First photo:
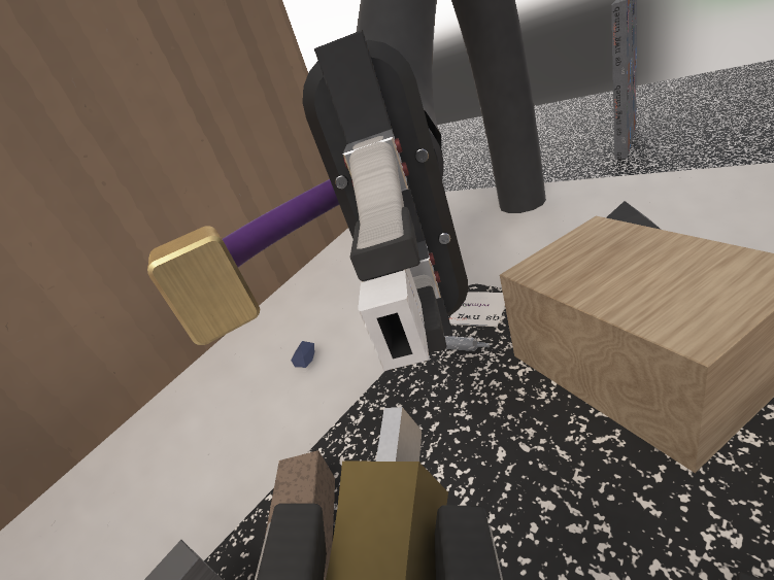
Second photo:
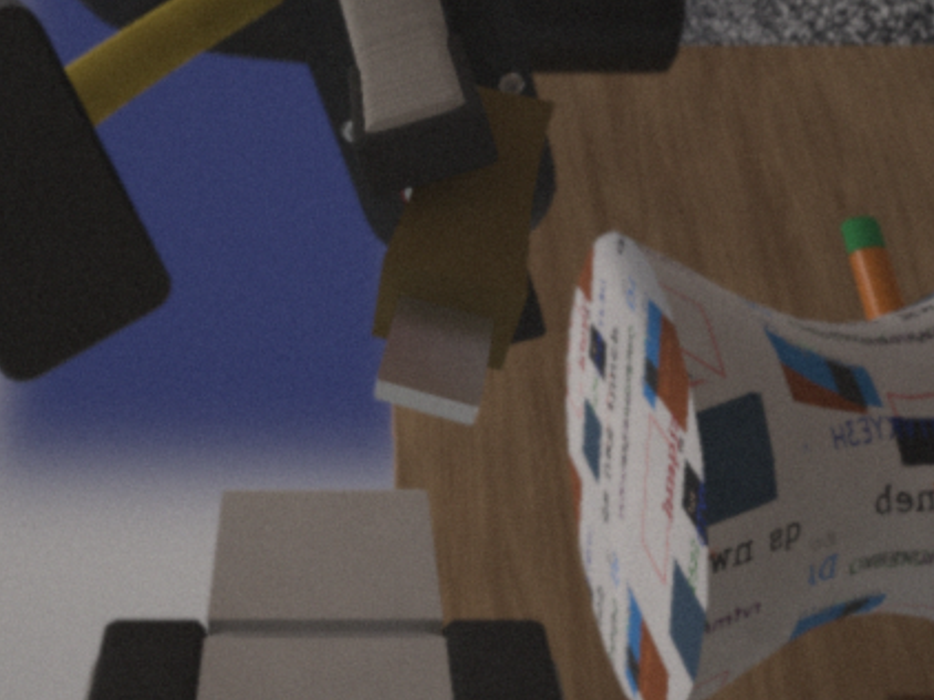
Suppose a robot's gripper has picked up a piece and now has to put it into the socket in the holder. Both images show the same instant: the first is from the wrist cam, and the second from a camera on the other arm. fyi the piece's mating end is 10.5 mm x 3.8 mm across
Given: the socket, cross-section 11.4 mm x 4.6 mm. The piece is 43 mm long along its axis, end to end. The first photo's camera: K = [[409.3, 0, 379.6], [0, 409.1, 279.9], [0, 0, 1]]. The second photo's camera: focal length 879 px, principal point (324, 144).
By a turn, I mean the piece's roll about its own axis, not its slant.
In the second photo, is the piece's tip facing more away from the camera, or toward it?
Toward
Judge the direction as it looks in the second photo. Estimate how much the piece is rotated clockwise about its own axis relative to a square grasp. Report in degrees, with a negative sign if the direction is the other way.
25
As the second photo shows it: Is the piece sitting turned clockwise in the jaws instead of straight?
Yes
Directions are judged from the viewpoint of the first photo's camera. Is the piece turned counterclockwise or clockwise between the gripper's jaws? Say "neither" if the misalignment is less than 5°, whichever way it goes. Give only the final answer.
Counterclockwise
